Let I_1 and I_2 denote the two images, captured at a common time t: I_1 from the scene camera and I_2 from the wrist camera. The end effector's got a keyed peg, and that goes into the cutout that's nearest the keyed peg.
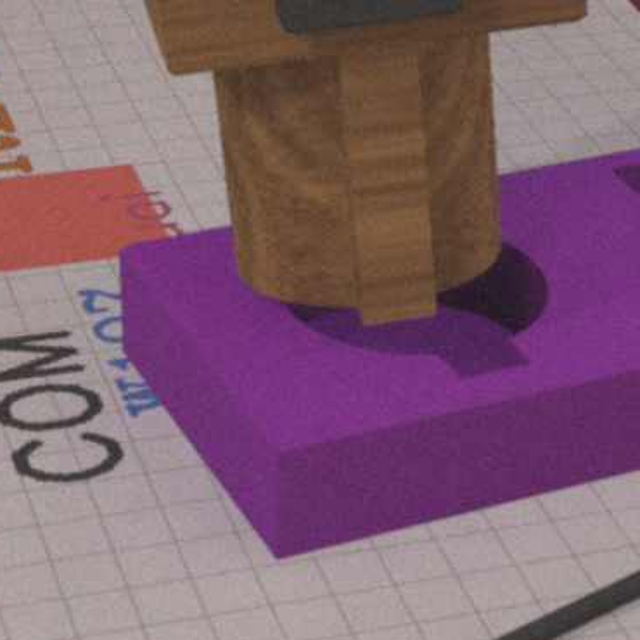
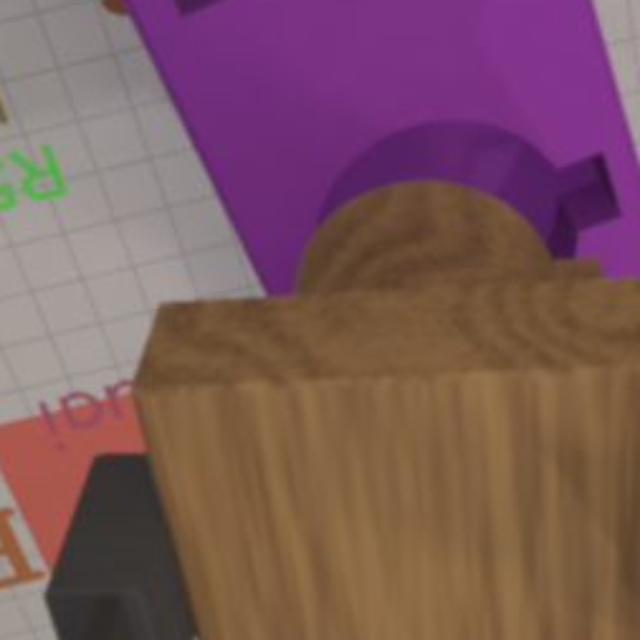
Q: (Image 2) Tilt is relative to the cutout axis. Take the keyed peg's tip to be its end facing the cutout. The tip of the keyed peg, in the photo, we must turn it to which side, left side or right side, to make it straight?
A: left

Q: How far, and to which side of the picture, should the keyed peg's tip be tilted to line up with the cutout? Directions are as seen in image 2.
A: 8° to the left

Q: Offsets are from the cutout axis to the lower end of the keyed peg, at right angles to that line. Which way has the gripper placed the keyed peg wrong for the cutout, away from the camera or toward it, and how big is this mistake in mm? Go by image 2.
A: Away from the camera, 5.6 mm.

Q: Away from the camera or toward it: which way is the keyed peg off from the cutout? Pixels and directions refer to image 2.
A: away

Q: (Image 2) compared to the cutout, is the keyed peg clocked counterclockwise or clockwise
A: clockwise

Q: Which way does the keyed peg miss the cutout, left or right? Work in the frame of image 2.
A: left

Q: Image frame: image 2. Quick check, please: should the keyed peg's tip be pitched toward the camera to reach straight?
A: No

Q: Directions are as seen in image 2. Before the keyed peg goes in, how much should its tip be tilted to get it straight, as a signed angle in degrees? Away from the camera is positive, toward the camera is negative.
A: +4°

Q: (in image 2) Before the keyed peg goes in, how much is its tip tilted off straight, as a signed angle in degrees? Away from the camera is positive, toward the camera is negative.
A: -4°
